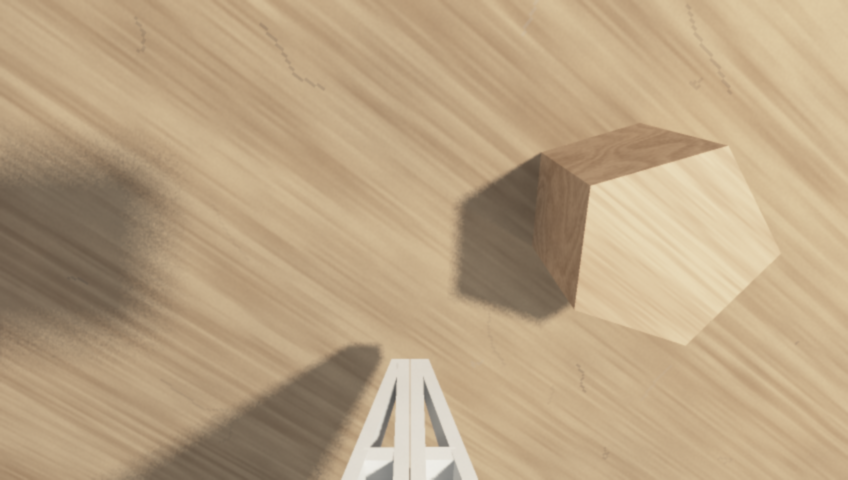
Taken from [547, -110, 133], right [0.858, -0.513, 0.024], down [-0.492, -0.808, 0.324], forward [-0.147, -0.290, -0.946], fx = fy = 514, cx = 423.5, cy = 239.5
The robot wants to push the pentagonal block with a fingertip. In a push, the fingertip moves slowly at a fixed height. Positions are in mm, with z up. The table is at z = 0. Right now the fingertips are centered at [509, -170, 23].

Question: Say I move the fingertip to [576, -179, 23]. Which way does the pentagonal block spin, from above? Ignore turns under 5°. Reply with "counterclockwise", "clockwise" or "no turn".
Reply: counterclockwise
